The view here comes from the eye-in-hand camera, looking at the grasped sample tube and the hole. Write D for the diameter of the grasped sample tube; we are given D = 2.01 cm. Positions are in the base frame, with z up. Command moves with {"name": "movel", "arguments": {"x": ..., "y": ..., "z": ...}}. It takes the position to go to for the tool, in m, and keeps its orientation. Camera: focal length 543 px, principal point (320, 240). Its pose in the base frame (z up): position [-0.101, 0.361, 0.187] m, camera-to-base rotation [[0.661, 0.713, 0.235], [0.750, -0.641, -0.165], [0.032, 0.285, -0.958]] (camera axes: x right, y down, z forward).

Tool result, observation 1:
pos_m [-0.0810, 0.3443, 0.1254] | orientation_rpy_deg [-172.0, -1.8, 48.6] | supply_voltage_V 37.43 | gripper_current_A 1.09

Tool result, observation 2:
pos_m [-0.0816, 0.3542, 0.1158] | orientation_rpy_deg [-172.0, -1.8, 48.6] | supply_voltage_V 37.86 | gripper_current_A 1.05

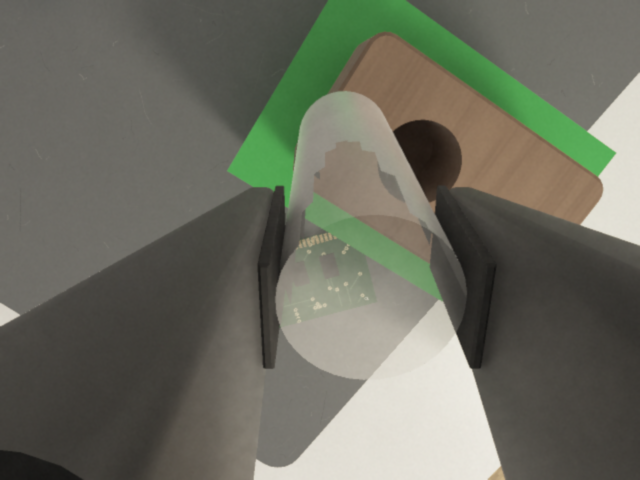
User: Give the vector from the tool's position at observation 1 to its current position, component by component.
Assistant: [-0.0006, 0.0099, -0.0096]

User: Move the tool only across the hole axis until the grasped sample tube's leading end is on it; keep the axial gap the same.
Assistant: {"name": "movel", "arguments": {"x": -0.0617, "y": 0.3642, "z": 0.1158}}
